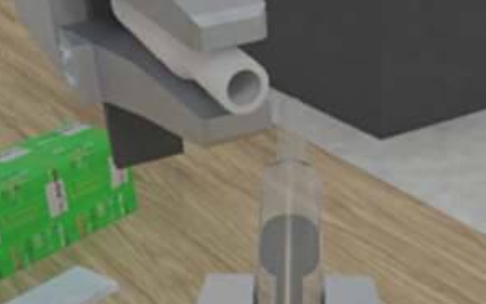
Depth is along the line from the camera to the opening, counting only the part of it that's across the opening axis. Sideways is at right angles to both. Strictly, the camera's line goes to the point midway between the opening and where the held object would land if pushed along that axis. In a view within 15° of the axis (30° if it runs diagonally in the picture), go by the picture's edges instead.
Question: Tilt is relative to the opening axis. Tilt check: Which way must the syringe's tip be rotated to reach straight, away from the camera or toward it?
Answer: The tip must be rotated 9° toward the camera.
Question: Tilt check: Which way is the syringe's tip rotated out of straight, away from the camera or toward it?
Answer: The tip is rotated 9° away from the camera.
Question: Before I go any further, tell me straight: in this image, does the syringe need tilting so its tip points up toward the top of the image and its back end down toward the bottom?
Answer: No
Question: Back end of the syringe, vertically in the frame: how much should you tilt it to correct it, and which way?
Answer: 28°, up
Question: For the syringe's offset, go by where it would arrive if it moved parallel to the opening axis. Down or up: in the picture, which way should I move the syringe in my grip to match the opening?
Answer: down
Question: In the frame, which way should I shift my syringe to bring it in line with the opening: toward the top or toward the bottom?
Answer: bottom
